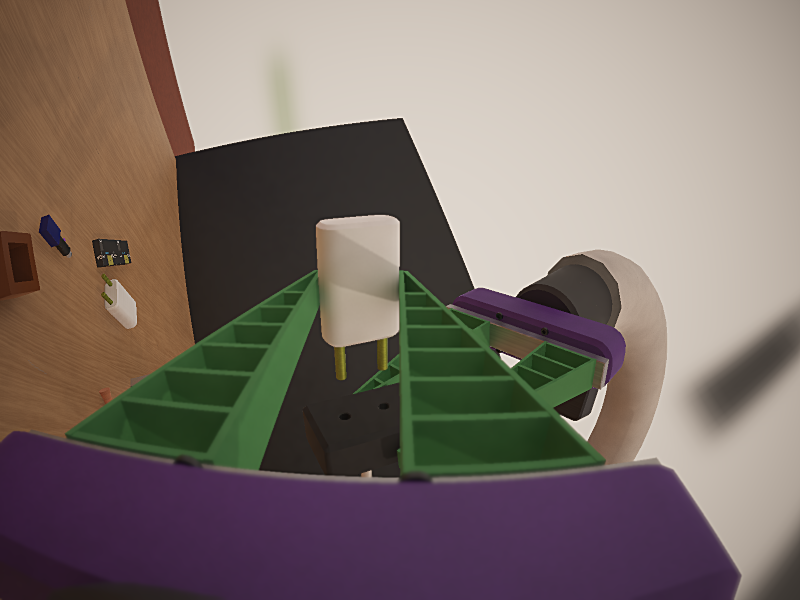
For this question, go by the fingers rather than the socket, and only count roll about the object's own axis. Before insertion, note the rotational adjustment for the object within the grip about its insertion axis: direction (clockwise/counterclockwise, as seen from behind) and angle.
Clockwise, 27°

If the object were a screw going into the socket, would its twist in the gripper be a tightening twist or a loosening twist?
It would be a loosening twist of 27 degrees.
